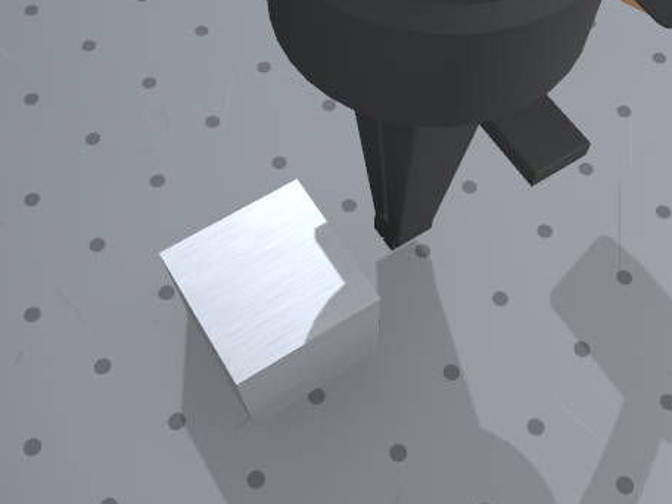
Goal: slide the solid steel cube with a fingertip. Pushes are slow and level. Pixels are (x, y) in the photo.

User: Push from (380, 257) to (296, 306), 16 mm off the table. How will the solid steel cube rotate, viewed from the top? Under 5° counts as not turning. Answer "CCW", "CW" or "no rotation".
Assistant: no rotation
